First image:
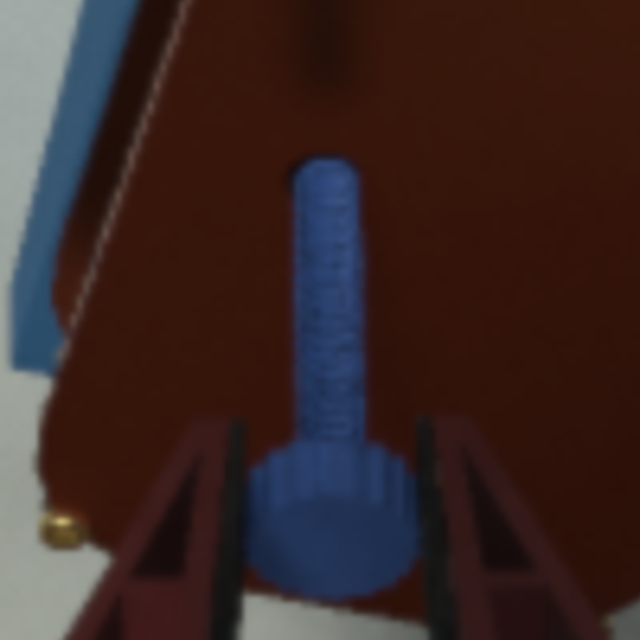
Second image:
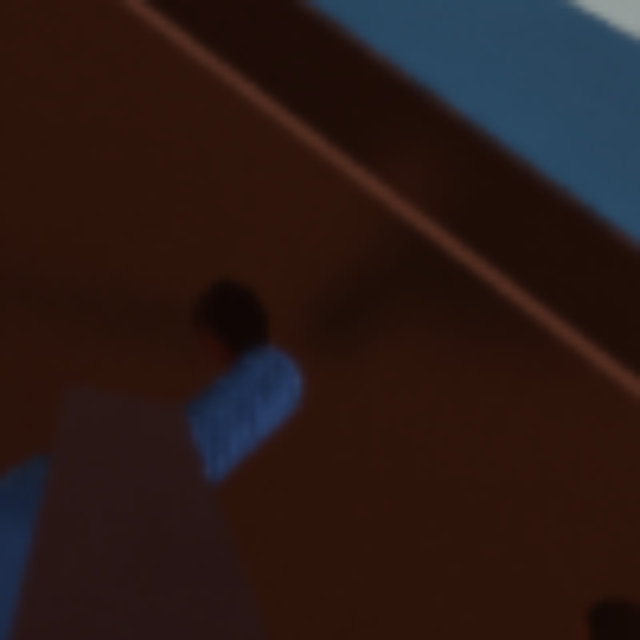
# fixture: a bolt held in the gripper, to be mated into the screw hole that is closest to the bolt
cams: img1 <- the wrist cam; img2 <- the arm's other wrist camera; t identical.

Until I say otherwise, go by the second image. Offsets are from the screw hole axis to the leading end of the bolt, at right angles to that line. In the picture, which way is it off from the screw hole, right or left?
right

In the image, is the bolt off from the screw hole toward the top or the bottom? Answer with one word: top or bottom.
bottom
